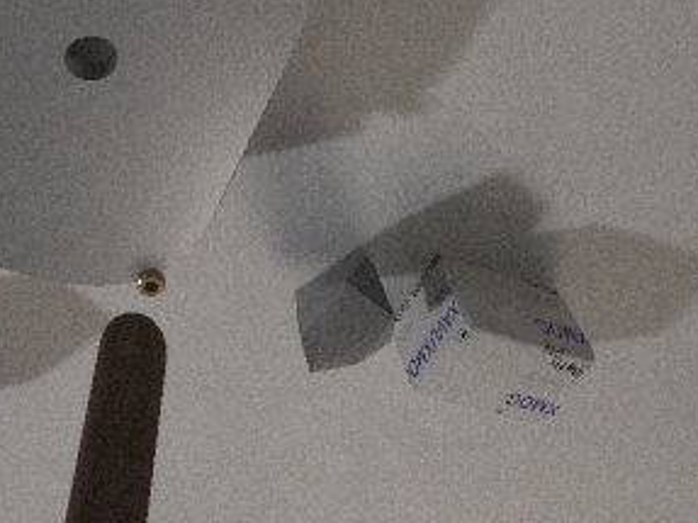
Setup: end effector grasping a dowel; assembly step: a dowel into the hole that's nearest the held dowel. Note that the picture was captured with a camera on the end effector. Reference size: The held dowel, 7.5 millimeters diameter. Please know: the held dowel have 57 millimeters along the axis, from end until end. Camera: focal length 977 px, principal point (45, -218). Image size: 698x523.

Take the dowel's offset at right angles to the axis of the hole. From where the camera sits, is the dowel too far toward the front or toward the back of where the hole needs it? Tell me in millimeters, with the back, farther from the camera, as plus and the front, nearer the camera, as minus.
+4.1 mm
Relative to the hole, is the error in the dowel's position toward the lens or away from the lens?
Away from the lens
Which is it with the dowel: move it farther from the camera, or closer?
Move it closer to the camera, 4.1 mm.
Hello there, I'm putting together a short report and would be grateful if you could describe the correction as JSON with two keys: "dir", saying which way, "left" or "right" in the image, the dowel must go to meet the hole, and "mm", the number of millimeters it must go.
{"dir": "left", "mm": 3.1}
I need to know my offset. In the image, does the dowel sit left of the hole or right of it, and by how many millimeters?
Right of it, 3.1 mm
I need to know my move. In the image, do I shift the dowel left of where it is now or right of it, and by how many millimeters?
Left of it, 3.1 mm
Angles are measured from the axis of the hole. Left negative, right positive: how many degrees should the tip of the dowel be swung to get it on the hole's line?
-12.7°
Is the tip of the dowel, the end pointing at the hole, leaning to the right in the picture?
Yes
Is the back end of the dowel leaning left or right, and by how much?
Left, 12.7°
